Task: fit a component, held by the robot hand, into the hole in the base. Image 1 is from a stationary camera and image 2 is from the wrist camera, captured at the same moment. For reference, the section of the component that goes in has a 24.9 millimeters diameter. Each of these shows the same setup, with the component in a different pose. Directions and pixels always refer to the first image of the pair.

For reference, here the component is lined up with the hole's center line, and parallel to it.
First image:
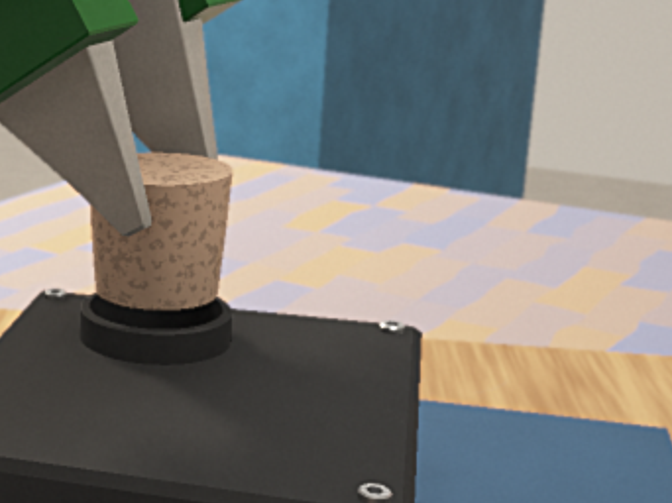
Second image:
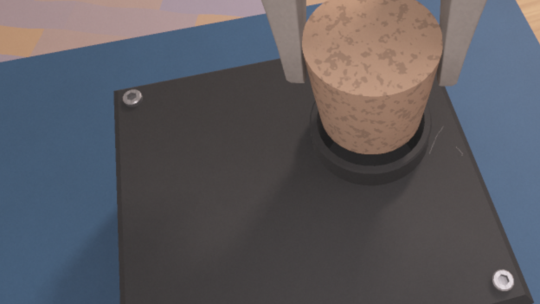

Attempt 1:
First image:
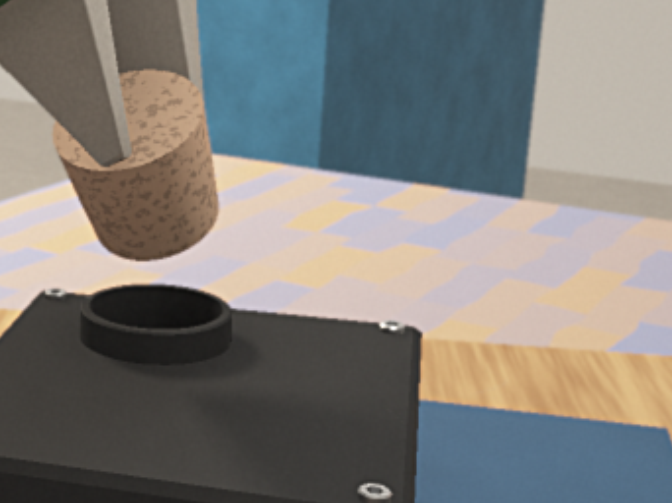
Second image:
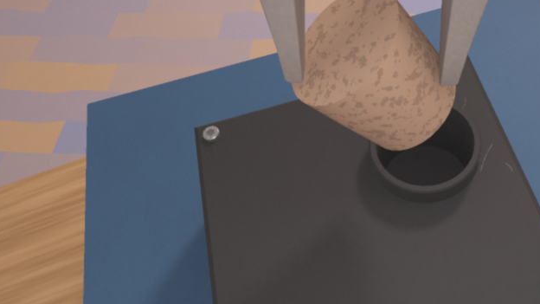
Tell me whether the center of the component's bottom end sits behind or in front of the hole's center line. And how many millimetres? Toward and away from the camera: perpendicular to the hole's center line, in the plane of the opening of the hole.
in front, 3 mm
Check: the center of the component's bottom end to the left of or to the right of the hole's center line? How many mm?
0 mm
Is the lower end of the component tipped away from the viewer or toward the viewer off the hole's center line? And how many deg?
away, 28°

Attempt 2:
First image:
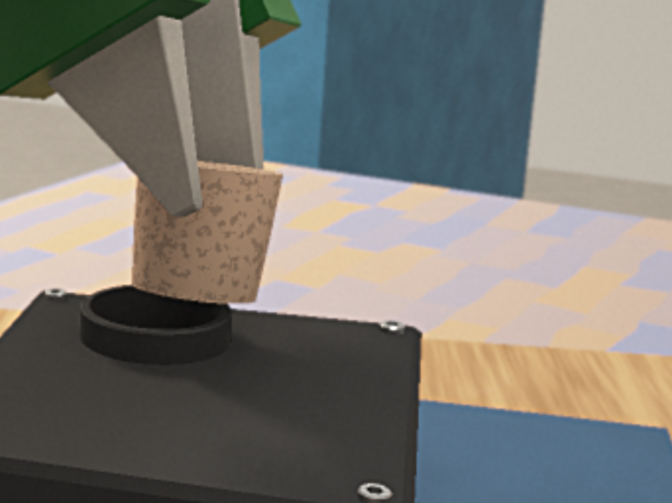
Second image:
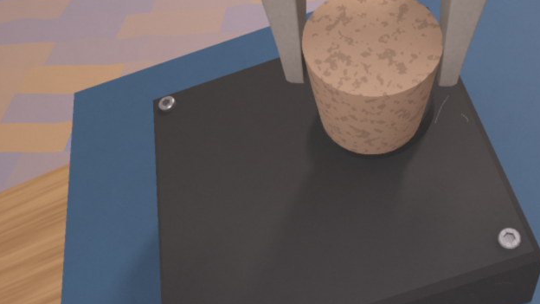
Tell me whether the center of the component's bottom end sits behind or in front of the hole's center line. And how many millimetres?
in front, 3 mm
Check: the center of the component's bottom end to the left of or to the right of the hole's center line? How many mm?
right, 7 mm
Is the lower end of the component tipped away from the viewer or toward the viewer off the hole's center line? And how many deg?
toward, 10°

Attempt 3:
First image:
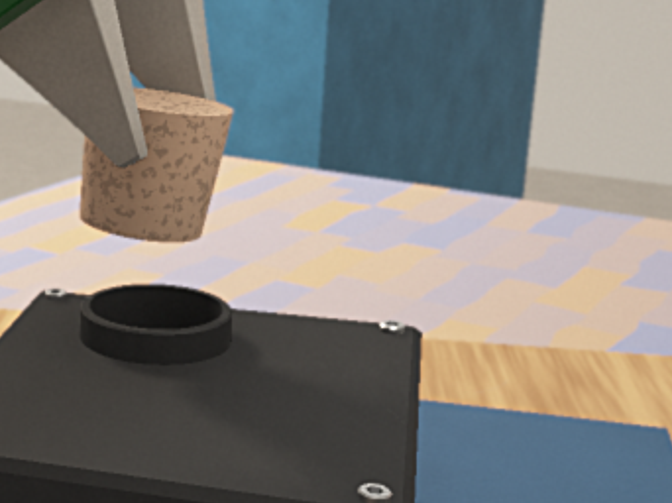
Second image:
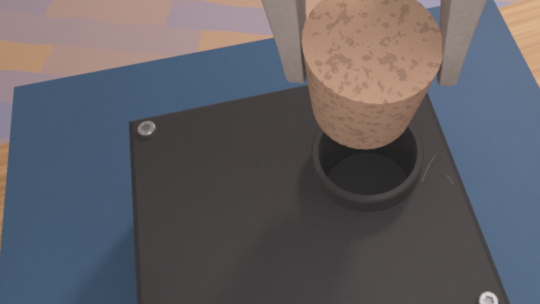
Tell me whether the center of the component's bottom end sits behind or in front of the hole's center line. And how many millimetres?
0 mm
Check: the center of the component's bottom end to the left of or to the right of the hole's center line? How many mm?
left, 3 mm
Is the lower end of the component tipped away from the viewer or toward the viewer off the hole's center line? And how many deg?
toward, 2°
